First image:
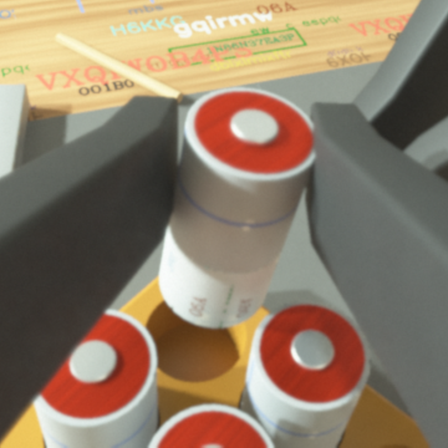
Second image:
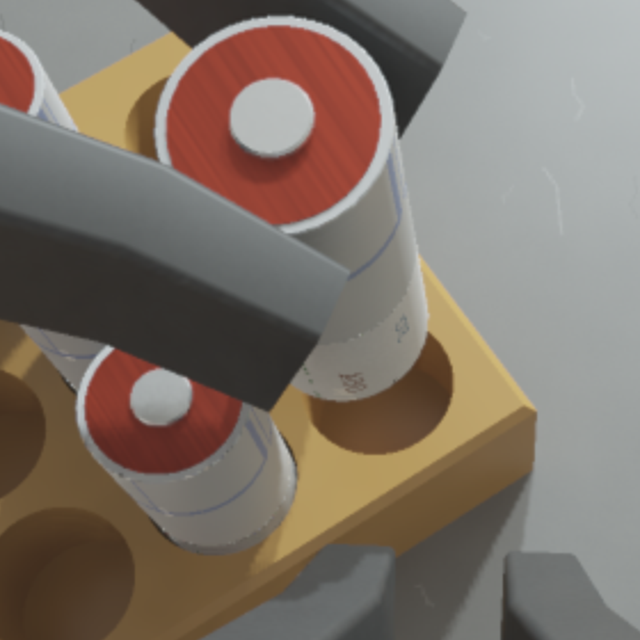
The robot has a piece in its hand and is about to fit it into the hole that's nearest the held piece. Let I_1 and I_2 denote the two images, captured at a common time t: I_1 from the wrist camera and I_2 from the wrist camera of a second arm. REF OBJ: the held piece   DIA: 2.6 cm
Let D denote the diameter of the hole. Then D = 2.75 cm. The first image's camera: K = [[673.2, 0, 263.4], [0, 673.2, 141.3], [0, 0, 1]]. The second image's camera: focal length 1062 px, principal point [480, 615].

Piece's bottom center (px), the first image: [213, 281]
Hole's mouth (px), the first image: [195, 333]
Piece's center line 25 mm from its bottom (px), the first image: [231, 213]
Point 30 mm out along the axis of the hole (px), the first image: [200, 269]
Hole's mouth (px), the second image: [377, 383]
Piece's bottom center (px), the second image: [344, 321]
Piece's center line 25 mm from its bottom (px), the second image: [314, 239]
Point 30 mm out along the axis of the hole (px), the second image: [353, 292]
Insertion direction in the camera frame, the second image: [0.03, 0.25, 0.97]
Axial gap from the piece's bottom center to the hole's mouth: 27 mm
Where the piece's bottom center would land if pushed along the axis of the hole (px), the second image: [366, 399]
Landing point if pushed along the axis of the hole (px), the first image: [208, 337]
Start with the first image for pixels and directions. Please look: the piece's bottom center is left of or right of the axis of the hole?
Right
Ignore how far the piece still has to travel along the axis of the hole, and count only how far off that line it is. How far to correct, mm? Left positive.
3 mm
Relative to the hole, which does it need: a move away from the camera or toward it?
away
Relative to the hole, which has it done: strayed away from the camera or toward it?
toward
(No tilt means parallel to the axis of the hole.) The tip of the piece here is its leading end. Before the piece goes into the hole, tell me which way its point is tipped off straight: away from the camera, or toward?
Toward
